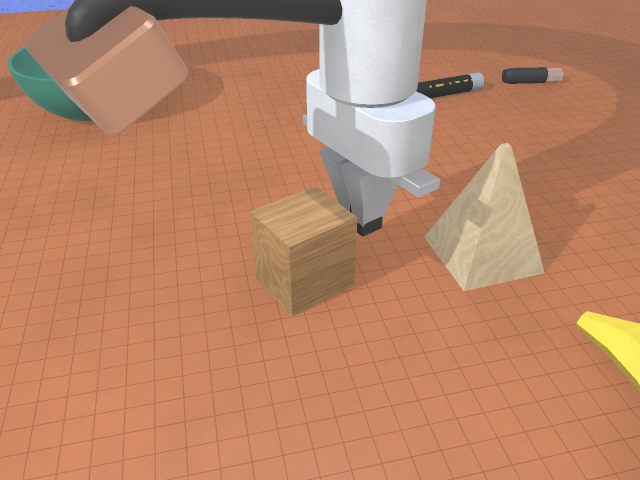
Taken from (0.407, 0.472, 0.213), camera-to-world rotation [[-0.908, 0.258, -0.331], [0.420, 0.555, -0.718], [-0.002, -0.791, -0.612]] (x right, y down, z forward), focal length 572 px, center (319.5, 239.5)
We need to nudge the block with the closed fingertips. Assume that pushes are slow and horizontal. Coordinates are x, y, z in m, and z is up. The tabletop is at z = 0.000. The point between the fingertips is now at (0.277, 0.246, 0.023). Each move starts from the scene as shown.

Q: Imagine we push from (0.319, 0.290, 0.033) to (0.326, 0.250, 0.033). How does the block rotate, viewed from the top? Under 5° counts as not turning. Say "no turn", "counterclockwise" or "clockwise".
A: clockwise

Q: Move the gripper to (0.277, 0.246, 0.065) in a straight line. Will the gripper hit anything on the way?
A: No.
